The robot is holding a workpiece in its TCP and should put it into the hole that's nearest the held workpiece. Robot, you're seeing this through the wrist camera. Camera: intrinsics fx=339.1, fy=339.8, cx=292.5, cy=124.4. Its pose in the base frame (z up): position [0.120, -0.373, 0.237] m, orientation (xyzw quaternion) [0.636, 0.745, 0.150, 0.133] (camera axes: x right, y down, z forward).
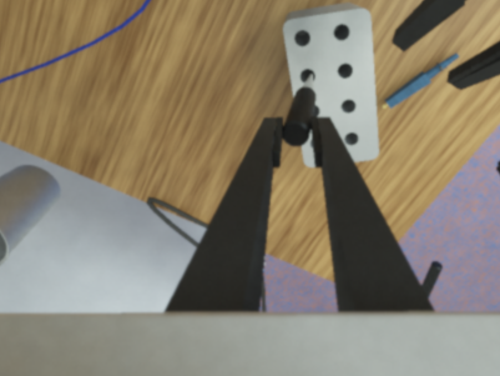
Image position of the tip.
(311, 75)
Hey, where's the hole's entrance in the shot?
(307, 76)
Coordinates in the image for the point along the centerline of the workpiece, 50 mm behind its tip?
(305, 98)
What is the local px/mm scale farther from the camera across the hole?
1.5
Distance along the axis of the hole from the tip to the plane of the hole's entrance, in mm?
Can't tell exactly from this far: about 0 to 18 mm. A closer look would help.
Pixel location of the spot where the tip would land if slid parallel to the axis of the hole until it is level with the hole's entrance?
(311, 74)
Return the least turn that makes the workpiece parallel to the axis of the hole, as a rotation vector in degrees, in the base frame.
[-6, 0, 0]
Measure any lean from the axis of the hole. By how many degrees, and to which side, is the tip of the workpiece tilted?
6° to the right
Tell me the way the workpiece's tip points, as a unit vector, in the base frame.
[0.00, 0.11, -0.99]
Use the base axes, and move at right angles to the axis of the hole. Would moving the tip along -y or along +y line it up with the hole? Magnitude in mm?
-y, 2.3 mm
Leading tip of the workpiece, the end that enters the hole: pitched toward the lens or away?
Away
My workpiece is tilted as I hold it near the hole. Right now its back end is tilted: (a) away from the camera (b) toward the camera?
b
